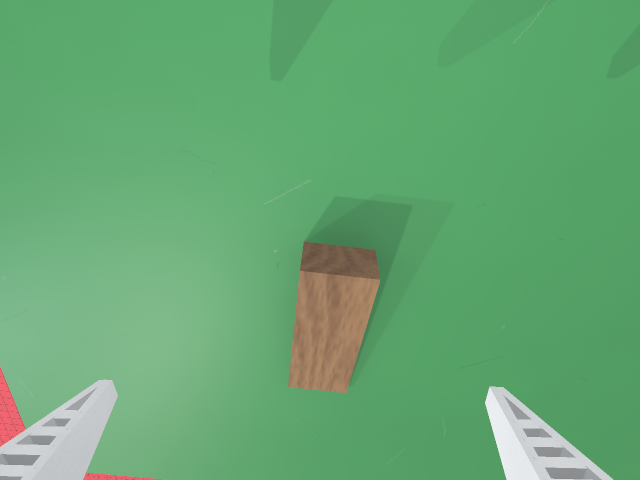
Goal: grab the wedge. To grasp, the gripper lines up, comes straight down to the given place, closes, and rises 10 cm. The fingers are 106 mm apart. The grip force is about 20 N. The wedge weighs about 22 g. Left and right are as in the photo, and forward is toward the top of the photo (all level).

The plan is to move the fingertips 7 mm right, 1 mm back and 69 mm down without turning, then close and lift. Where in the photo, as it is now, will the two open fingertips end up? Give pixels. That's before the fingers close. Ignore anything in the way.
[205, 262] and [452, 264]

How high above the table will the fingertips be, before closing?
6 mm

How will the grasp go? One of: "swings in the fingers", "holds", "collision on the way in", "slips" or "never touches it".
holds

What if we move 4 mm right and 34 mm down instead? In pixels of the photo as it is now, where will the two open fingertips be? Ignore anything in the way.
[169, 311] and [468, 315]

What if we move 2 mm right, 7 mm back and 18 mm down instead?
[149, 359] and [470, 364]

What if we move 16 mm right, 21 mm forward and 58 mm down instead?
[212, 230] and [492, 231]

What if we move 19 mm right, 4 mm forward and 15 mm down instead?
[193, 343] and [537, 348]

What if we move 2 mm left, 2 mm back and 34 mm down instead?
[153, 314] and [449, 317]

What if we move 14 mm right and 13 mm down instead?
[177, 356] and [520, 362]

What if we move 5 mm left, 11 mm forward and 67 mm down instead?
[170, 238] and [428, 239]

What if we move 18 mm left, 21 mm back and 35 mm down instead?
[124, 350] and [398, 355]
